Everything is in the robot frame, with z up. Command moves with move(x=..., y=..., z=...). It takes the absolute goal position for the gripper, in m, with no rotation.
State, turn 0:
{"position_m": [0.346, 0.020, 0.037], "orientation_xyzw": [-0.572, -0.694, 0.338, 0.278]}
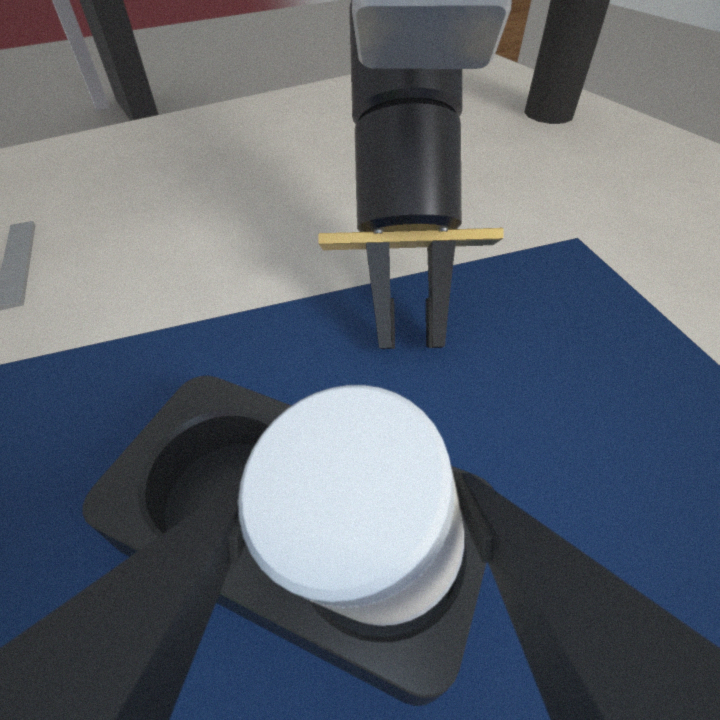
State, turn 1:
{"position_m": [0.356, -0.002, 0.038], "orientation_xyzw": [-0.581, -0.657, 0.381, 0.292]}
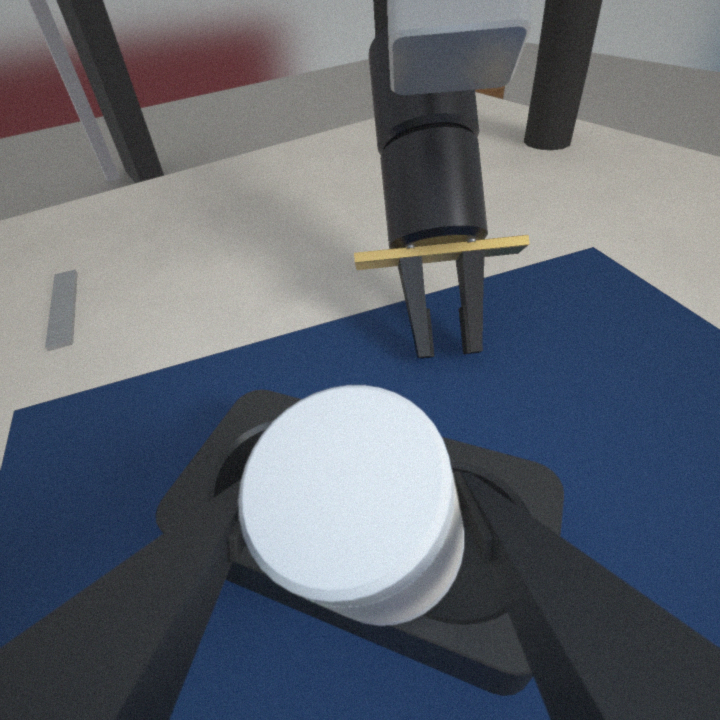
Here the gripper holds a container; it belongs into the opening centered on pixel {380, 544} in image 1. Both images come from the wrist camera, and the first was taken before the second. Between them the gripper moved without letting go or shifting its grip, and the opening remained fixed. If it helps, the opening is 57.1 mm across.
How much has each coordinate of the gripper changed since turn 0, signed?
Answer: [0.010, -0.022, 0.001]
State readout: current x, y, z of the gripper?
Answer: [0.356, -0.002, 0.038]
